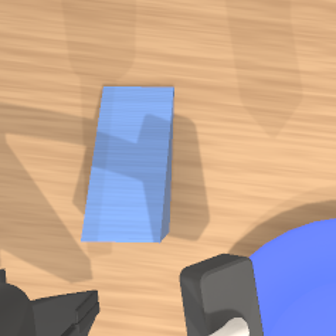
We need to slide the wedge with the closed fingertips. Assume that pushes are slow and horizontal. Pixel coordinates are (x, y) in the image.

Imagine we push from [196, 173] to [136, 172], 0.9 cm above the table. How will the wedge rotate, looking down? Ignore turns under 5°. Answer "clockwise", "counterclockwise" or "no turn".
counterclockwise
